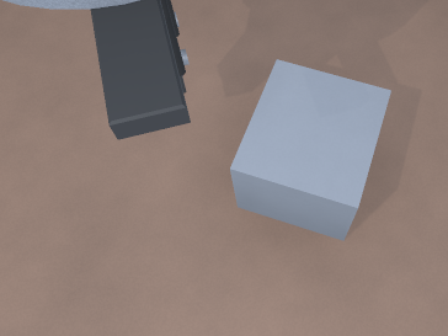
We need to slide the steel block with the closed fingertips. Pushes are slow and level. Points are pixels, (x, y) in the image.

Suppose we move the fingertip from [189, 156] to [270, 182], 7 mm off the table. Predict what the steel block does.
It slides, and turns counterclockwise by about 35° (seen from above).
